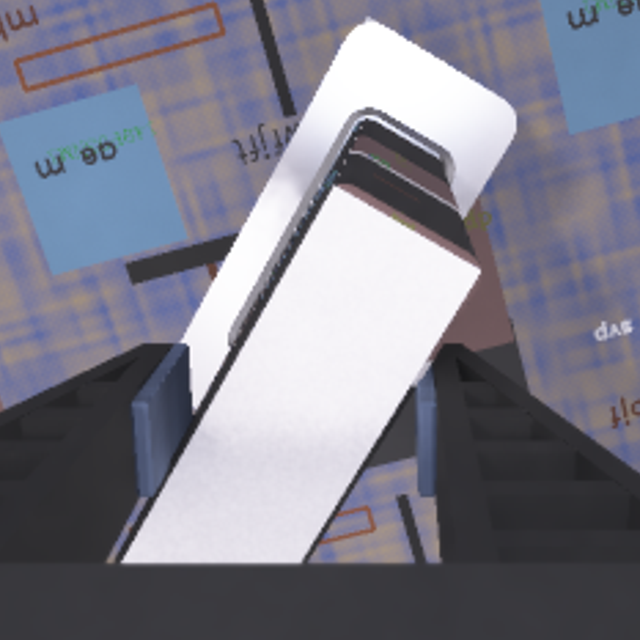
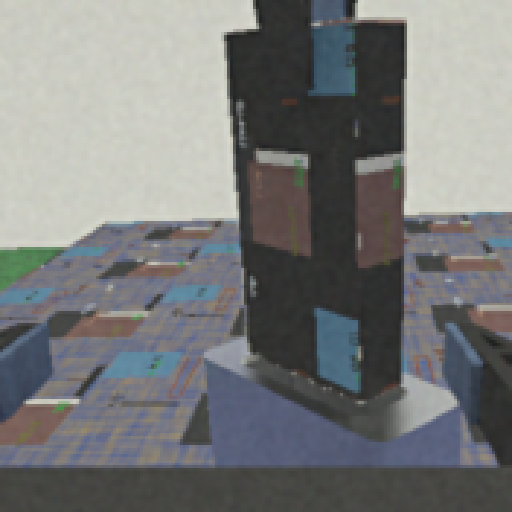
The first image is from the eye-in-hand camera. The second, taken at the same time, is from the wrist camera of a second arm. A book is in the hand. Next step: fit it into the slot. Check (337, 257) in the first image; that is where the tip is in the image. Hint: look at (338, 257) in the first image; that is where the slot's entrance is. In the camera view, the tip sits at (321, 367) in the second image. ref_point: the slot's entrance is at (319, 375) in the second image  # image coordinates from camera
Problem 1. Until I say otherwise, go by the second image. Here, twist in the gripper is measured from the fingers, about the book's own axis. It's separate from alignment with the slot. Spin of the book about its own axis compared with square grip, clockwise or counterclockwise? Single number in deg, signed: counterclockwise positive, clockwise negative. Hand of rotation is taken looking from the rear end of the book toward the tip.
-30
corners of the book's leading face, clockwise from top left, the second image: (248, 352), (288, 338), (403, 384), (361, 404)

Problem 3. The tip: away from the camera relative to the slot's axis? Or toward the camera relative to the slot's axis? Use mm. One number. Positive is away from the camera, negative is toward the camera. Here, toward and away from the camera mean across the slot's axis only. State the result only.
0.0
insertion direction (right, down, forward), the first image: [0.00, -0.29, 0.96]
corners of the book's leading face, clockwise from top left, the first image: (365, 116), (443, 163), (311, 387), (236, 346)
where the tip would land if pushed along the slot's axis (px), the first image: (338, 254)
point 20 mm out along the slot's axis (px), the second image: (318, 325)
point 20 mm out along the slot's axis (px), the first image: (333, 274)
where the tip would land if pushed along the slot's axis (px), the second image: (321, 375)

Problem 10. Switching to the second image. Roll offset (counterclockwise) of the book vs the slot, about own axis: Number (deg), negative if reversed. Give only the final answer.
0
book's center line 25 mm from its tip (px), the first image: (330, 280)
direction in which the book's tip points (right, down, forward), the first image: [0.00, -0.29, 0.96]
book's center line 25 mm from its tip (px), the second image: (318, 303)
